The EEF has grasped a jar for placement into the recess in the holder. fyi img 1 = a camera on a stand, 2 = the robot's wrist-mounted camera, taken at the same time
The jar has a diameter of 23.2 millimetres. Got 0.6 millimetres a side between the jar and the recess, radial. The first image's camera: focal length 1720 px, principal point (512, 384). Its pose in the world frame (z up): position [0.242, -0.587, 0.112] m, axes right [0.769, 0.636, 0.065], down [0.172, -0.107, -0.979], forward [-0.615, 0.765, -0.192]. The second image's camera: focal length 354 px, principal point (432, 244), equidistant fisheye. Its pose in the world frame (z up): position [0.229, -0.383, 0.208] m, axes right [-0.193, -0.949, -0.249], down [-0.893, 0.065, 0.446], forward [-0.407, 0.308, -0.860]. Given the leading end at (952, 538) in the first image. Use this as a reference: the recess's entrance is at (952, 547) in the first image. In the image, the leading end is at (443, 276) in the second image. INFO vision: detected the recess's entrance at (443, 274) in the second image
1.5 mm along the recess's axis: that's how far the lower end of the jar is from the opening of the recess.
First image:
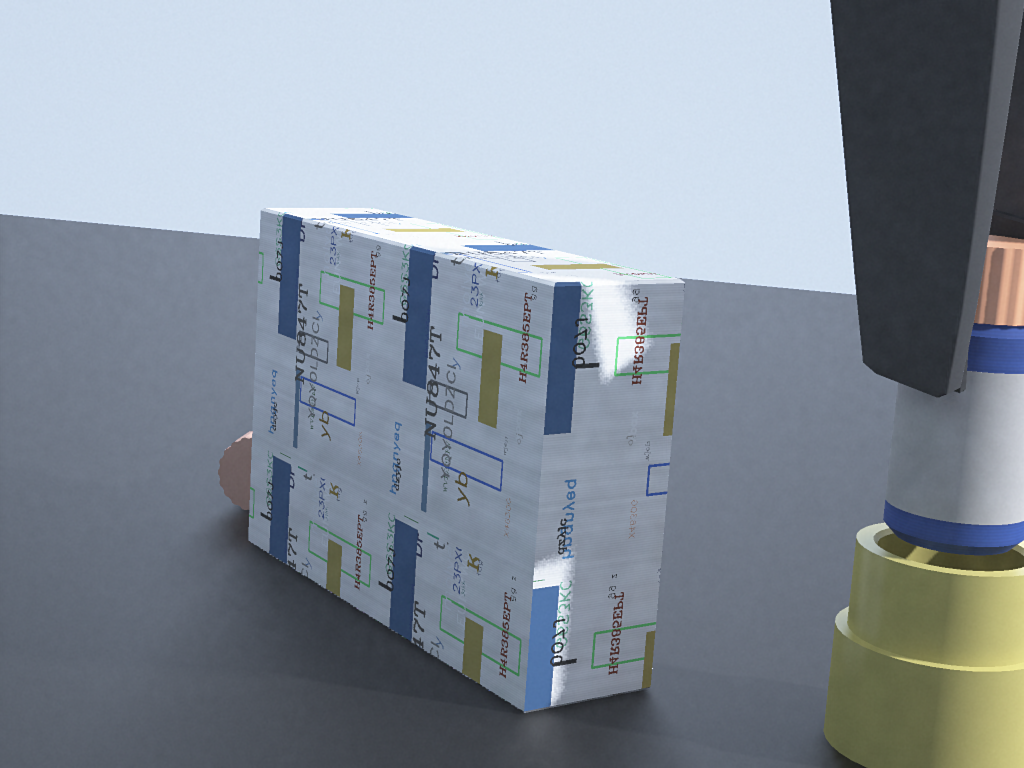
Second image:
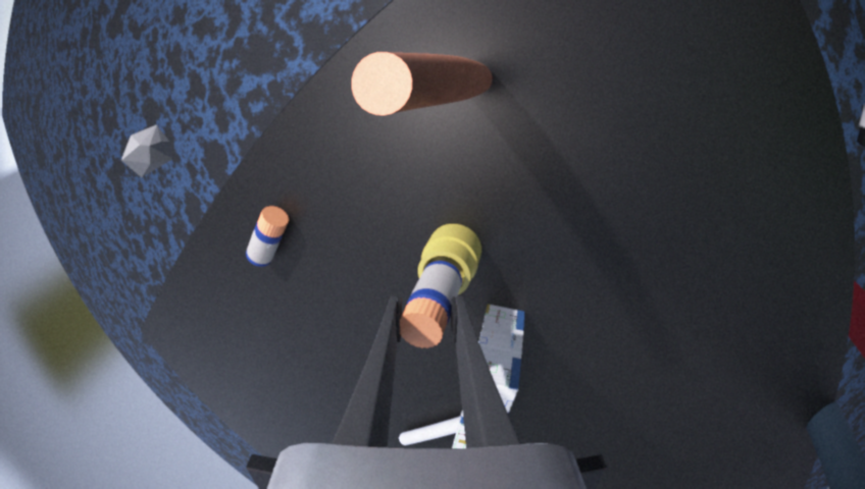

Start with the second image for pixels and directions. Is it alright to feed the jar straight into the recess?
Yes. It's lined up and straight, so push it straight in.
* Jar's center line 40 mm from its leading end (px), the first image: (980, 300)
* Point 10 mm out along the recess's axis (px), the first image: (959, 489)
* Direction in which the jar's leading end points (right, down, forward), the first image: [-0.07, 0.98, 0.19]
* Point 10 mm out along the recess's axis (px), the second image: (439, 284)
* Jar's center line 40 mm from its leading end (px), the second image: (425, 318)
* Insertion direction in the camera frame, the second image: [0.25, -0.45, 0.86]
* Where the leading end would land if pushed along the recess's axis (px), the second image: (443, 275)
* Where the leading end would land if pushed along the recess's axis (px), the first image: (951, 547)
